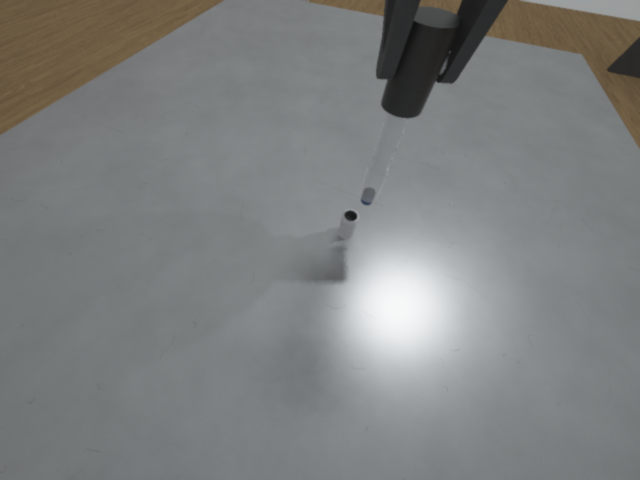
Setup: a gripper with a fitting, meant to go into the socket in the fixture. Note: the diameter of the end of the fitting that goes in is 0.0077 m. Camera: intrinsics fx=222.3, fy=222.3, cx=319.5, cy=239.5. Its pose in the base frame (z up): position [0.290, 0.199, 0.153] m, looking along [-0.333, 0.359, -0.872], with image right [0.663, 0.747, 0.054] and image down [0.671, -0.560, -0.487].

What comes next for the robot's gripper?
Move the fitting 7 mm to the left and 3 mm toward the viewer. Then push it straight in.
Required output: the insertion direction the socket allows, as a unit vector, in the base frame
[0.00, 0.00, -1.00]
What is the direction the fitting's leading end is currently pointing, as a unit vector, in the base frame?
[0.00, 0.00, -1.00]
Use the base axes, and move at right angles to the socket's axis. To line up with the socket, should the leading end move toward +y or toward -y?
-y
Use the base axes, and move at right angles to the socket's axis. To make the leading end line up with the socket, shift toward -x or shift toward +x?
-x
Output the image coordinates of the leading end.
[366, 201]
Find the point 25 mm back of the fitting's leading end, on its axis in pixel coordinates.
[376, 172]
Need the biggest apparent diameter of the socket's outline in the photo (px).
12
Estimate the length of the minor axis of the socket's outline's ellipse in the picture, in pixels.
10
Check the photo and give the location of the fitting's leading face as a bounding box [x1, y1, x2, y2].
[360, 196, 372, 205]
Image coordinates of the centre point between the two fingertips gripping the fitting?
[413, 79]
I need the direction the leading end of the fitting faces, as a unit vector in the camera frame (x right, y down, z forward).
[-0.05, 0.49, 0.87]
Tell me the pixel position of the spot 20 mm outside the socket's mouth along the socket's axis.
[356, 197]
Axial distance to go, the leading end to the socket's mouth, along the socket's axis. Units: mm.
16 mm
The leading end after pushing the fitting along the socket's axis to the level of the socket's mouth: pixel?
[360, 215]
